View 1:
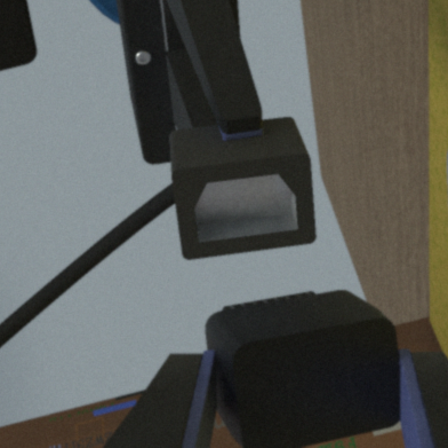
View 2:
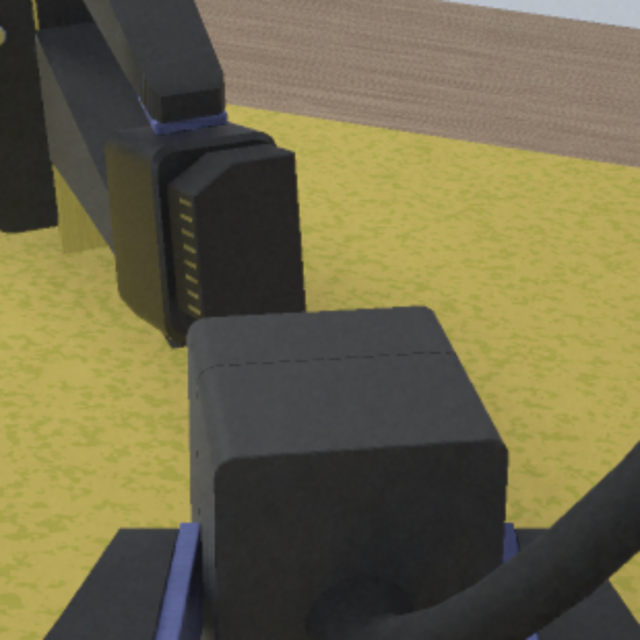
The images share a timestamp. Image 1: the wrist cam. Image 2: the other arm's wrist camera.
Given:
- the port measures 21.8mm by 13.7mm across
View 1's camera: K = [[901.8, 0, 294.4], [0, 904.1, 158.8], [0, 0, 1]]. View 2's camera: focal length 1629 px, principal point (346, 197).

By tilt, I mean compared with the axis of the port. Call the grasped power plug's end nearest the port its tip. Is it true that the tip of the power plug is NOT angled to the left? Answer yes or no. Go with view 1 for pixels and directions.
no

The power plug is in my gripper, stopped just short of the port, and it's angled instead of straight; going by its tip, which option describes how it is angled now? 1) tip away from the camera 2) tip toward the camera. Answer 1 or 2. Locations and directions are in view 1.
1

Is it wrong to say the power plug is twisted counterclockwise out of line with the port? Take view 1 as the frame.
Yes
